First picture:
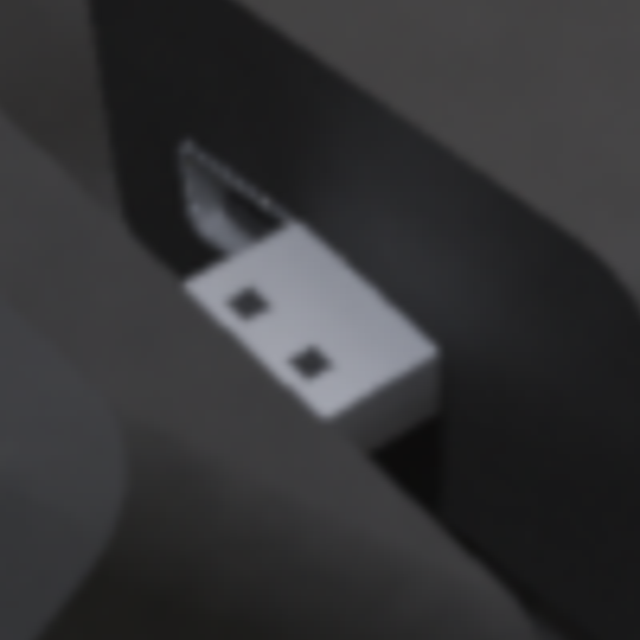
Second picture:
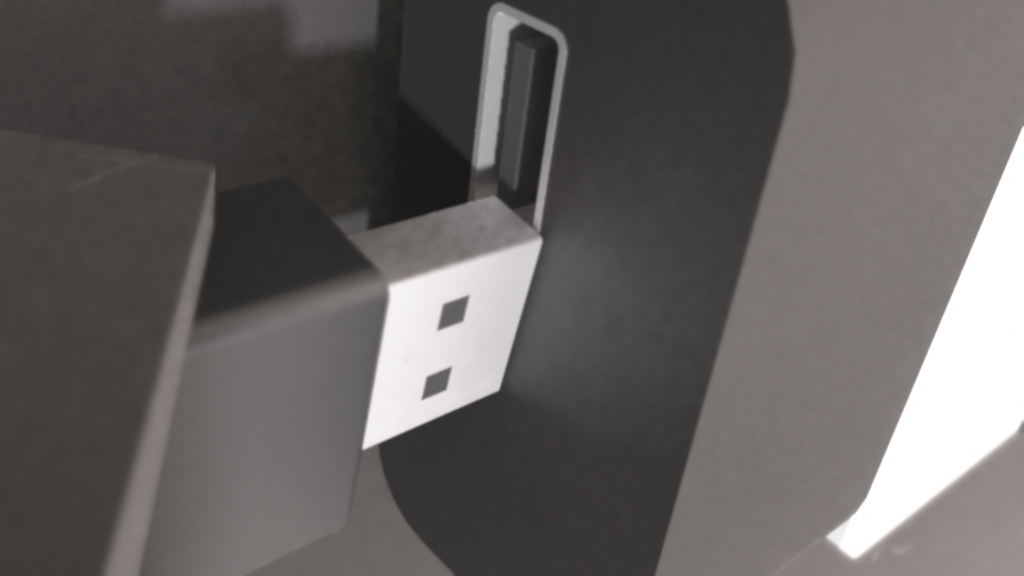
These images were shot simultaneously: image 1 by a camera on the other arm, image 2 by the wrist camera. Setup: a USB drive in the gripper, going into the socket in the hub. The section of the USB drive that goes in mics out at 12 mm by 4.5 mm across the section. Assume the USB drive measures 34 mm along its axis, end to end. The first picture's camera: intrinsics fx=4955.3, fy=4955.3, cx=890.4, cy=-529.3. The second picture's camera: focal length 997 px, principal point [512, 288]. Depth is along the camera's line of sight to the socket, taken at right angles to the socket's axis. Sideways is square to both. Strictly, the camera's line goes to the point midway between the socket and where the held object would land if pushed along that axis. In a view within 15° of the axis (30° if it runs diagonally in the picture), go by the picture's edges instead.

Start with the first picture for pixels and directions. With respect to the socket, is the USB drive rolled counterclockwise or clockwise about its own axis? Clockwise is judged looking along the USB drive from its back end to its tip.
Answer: Clockwise
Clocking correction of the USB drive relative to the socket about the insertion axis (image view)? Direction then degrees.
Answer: CCW 8 deg
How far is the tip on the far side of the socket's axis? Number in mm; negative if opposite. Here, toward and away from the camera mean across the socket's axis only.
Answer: -7.7
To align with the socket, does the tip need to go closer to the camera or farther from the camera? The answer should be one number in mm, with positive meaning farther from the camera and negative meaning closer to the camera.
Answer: 7.7
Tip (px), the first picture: [369, 313]
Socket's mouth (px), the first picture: [260, 238]
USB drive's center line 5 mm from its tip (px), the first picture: [291, 358]
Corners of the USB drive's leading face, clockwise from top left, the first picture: [298, 217], [442, 348], [442, 411], [300, 280]
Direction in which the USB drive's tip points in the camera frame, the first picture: [0.74, -0.36, 0.57]
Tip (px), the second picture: [498, 296]
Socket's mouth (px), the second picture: [512, 137]
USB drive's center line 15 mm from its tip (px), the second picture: [271, 378]
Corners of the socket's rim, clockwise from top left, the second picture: [495, 9], [561, 40], [529, 258], [472, 219]
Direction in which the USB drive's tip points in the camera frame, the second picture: [0.75, -0.27, 0.60]
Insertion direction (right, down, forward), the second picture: [0.75, -0.27, 0.60]
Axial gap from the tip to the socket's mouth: 0.2 mm
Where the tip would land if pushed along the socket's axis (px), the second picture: [500, 295]
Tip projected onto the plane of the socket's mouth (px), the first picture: [372, 312]
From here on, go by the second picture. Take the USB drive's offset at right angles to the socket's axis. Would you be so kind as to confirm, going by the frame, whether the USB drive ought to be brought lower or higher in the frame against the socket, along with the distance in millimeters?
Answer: Higher, 8.4 mm
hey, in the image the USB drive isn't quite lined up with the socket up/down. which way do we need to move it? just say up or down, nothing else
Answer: up
